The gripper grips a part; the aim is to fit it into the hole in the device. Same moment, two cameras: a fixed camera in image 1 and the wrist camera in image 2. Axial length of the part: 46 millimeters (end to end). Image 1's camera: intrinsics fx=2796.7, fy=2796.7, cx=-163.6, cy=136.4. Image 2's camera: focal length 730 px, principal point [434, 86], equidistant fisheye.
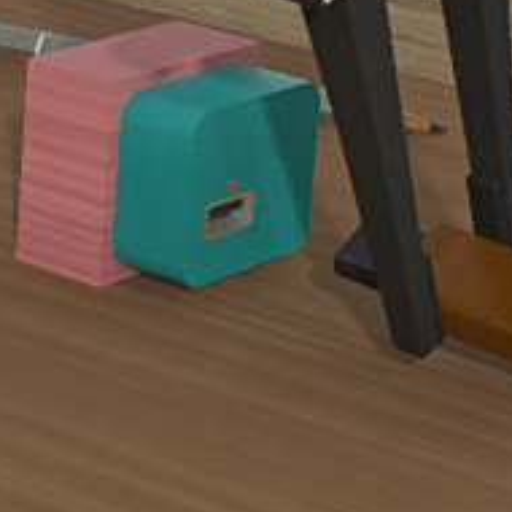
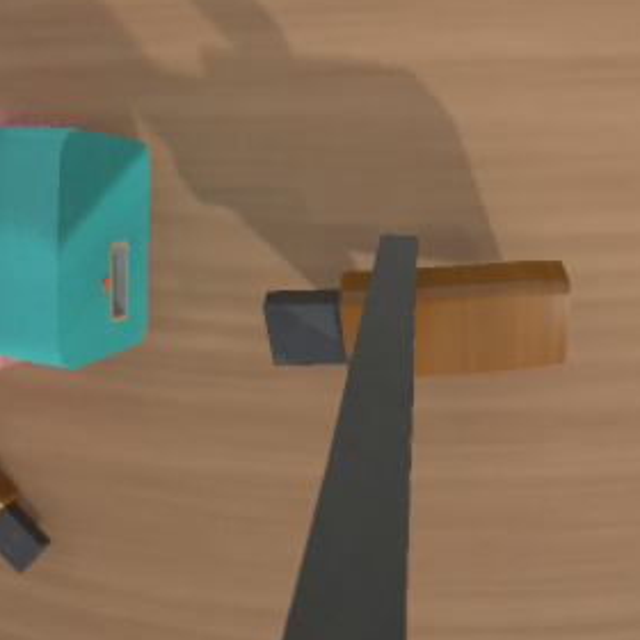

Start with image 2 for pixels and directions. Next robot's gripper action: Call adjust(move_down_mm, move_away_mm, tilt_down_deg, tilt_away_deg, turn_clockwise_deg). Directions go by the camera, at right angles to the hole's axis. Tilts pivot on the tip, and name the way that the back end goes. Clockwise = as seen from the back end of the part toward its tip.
adjust(-5.6, 3.0, 5, -5, 27)
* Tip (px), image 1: [352, 243]
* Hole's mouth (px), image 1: [229, 215]
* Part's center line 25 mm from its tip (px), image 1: [485, 294]
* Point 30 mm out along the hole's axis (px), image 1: [372, 260]
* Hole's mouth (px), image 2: [119, 280]
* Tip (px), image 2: [270, 329]
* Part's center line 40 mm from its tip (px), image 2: [522, 315]
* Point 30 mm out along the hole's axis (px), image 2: [283, 295]
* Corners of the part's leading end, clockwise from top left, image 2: [266, 290], [277, 349], [273, 366], [262, 306]
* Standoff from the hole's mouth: 28.9 mm
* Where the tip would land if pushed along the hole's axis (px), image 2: [109, 312]
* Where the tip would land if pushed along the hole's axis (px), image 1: [213, 200]
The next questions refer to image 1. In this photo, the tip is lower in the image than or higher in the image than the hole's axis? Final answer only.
Higher
